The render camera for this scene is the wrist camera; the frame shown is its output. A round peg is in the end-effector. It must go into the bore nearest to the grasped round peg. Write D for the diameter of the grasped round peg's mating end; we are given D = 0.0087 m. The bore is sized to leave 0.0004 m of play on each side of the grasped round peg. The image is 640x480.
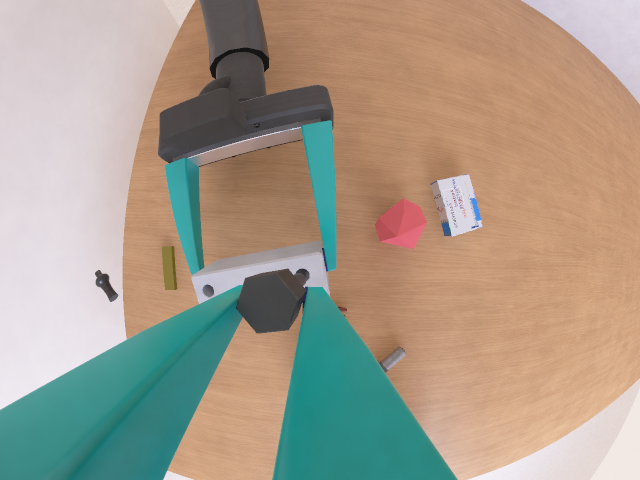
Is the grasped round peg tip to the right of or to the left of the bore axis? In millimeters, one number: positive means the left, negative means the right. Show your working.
Tip at (299, 280), bore at (302, 275)
Gap along the axis ≈ 14.4 mm
Pushed straight in, it lands at (300, 273)
Its miss has a component of 2.1 px to the left
Scale that way ≈ 1.52 px/mm
Offset = 2.1 / 1.52 = 1.4 mm
Final answer: 1.4
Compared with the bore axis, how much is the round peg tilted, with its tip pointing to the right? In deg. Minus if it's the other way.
7
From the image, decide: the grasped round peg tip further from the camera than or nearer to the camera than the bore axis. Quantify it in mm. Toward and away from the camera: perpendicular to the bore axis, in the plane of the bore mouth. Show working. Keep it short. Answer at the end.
Tip at (299, 280), bore at (302, 275)
Gap along the axis ≈ 14.4 mm
Pushed straight in, it lands at (300, 273)
Its miss has a component of 1.8 px nearer to the camera
Scale that way ≈ 1.45 px/mm
Offset = 1.8 / 1.45 = 1.2 mm
Final answer: 1.2 mm nearer
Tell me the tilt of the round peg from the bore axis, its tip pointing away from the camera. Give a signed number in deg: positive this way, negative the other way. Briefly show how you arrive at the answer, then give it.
Tip at (299, 280)
50 mm back along its center line: (279, 294)
If it were straight, that would be at (289, 317)
The difference has a component of 17.8 px nearer to the camera
At about 2.17 px/mm, that's 17.8 / 2.17 = 8.2 mm
Its rear end leans asin(8.2 / 50) = 9° that way, so its tip points further from the camera
Final answer: 9
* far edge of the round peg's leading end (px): (297, 287)
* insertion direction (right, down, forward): [0.00, -0.18, 0.98]
